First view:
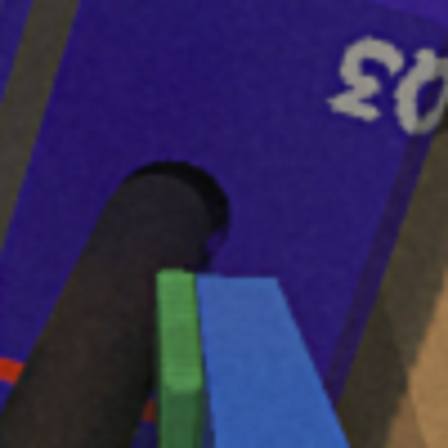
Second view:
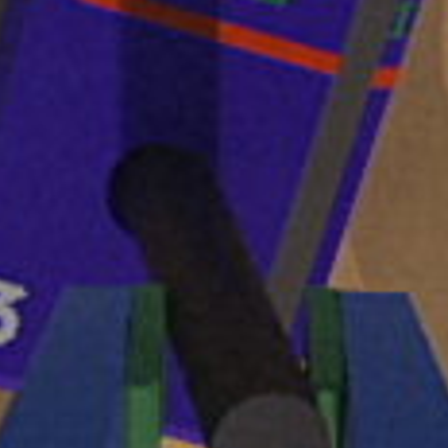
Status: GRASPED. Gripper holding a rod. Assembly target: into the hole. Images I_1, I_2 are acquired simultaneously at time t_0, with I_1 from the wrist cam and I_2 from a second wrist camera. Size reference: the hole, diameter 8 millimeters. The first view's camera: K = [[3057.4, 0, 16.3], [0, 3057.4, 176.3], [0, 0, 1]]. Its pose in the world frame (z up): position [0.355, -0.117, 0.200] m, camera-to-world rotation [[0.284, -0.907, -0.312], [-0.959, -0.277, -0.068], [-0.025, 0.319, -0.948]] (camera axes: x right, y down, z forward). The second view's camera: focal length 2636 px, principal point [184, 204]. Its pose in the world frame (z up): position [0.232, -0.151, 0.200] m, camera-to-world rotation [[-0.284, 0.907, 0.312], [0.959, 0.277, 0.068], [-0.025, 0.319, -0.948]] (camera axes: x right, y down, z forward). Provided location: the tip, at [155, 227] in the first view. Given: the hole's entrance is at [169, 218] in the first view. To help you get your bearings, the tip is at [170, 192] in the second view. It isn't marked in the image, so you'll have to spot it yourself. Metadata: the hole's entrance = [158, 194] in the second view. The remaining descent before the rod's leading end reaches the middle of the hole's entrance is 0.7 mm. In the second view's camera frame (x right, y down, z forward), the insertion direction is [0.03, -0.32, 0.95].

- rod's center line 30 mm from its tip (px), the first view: [79, 398]
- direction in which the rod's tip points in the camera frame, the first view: [0.18, -0.30, 0.94]
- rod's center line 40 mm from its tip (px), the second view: [254, 409]
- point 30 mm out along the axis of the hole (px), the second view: [142, 342]
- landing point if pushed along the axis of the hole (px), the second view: [170, 189]
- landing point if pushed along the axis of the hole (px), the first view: [155, 223]
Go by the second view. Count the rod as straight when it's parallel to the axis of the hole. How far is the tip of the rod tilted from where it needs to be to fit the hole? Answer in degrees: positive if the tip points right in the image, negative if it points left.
-9°
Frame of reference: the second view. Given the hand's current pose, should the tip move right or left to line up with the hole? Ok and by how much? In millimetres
left, 0.9 mm
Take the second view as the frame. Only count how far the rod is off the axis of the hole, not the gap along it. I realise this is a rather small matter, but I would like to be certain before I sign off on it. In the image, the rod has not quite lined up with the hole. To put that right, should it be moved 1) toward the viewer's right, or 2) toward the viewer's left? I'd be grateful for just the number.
2
